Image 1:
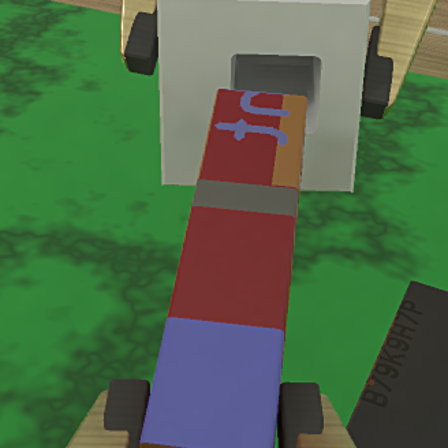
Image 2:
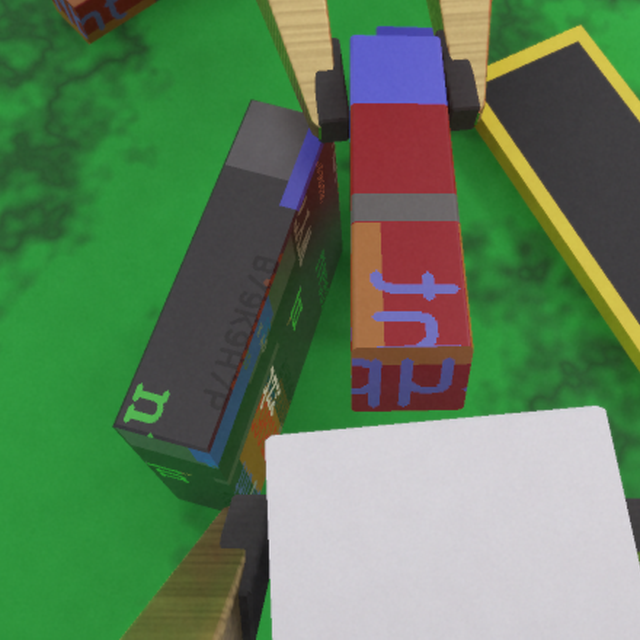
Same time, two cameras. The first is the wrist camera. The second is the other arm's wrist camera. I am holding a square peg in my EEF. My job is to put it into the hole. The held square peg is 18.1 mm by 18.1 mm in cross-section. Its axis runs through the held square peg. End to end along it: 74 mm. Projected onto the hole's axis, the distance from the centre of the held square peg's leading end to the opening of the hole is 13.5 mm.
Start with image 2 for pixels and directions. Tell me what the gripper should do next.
Swing the square peg's rear end 3 degrees left and 12 degrees toward the camera, pivoting on its tip. Move the square peg 2.8 mm left. Then slide it straight in.
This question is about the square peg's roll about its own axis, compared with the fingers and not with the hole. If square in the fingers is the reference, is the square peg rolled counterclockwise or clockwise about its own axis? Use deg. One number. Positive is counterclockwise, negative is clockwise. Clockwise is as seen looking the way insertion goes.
1
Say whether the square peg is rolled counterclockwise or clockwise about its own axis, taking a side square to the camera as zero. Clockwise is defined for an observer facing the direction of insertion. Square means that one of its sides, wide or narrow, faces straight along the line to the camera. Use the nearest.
counterclockwise
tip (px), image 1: (260, 125)
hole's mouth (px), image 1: (274, 94)
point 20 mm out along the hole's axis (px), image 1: (274, 144)
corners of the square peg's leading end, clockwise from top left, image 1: (216, 88), (308, 96), (302, 161), (216, 153)
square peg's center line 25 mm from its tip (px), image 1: (246, 218)
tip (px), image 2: (410, 380)
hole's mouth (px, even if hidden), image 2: (402, 469)
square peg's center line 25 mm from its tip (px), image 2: (403, 255)
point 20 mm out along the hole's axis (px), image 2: (388, 343)
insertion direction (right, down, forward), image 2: [0.13, 0.85, -0.51]
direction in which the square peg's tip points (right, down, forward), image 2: [0.06, 0.73, -0.68]
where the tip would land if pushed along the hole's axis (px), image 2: (420, 467)
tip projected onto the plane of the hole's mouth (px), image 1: (262, 93)
